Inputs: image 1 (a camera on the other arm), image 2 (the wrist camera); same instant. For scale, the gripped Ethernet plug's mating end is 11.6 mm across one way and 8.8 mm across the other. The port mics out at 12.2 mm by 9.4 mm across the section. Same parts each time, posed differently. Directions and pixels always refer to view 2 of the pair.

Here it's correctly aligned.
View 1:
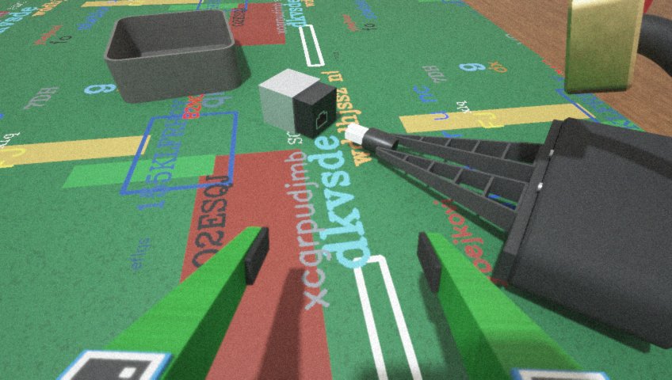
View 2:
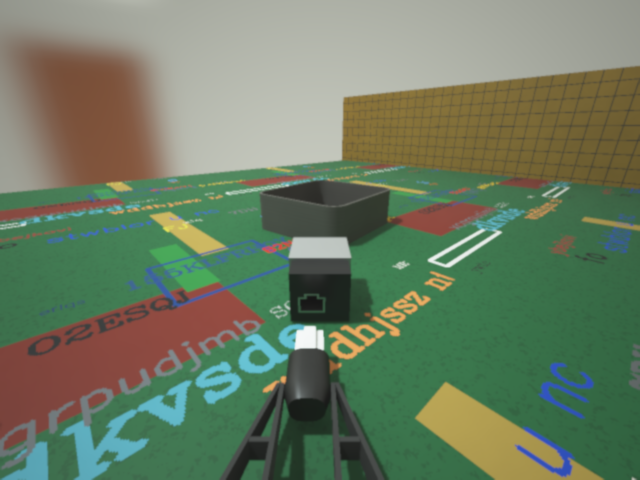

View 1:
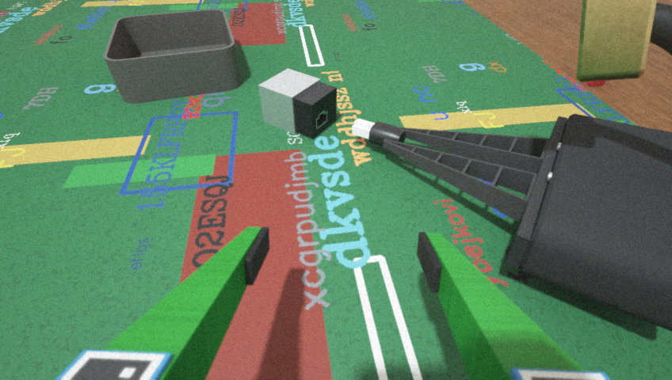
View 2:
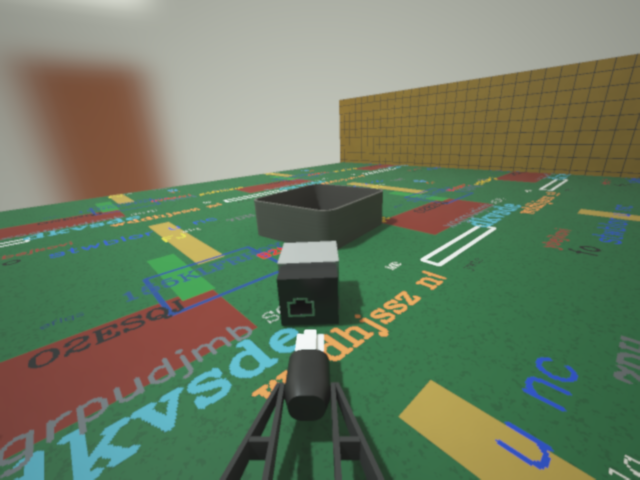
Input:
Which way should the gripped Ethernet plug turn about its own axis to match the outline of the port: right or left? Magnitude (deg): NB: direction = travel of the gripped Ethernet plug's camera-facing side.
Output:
left, 3°
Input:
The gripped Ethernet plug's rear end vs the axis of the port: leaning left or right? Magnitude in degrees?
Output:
left, 1°
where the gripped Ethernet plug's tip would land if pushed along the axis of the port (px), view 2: [312, 306]
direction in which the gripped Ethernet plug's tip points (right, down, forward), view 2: [0.00, -0.28, 0.96]

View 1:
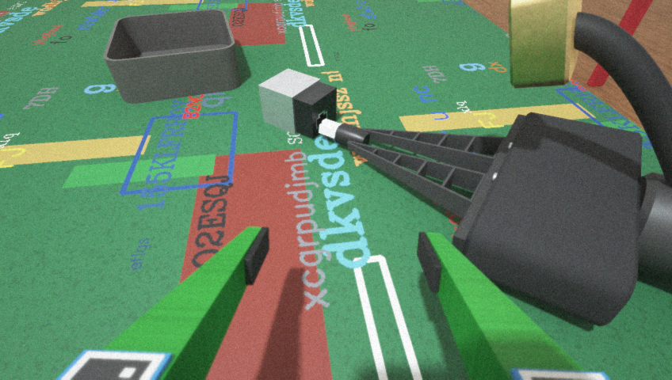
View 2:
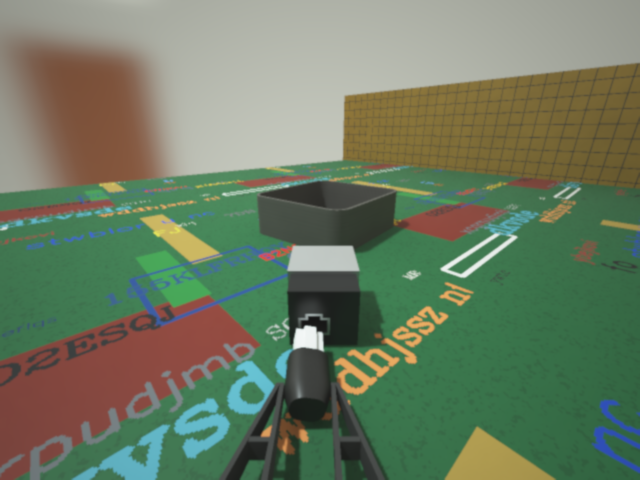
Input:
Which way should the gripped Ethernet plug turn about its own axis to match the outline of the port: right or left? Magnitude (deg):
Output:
left, 12°
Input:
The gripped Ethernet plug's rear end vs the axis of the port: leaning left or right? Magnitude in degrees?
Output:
right, 2°
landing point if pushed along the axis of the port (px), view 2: [308, 331]
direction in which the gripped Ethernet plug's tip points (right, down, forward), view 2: [-0.03, -0.35, 0.93]

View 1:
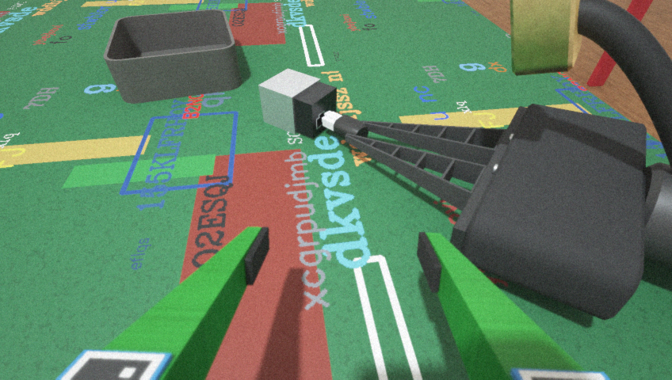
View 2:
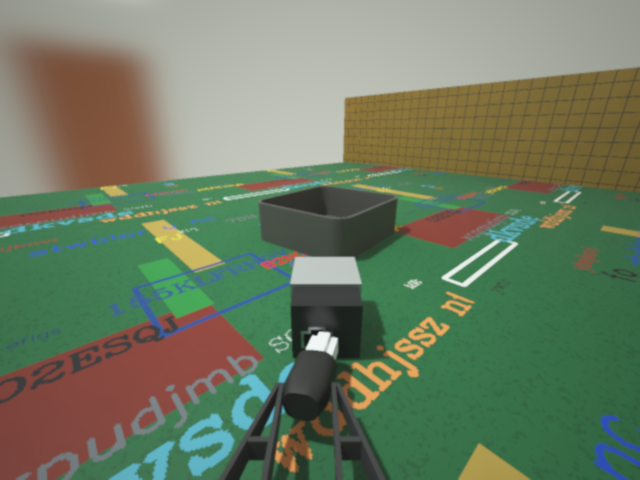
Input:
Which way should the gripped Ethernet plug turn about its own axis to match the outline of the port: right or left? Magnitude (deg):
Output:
right, 4°
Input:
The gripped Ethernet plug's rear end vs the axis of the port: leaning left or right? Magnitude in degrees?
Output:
left, 14°
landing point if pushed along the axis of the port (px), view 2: [325, 338]
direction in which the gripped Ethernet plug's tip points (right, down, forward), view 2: [0.24, -0.24, 0.94]
